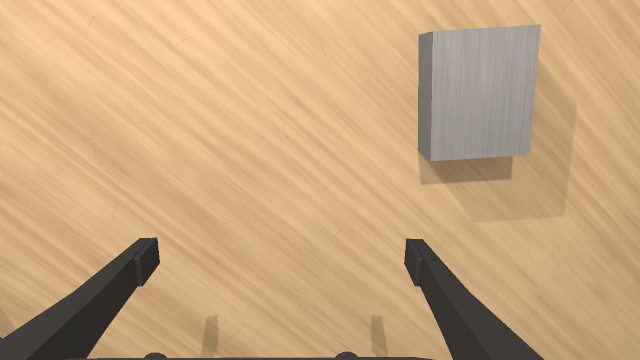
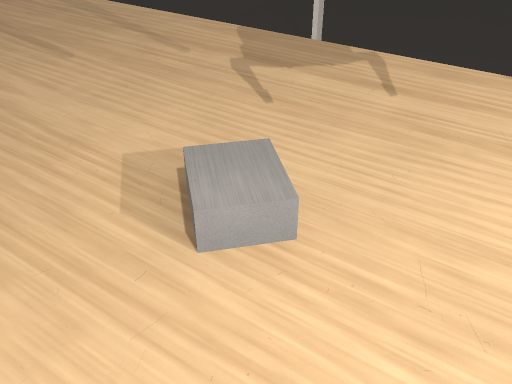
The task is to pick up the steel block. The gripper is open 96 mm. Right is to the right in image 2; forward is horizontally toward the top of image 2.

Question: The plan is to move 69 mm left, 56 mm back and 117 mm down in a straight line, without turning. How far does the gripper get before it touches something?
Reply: About 123 mm
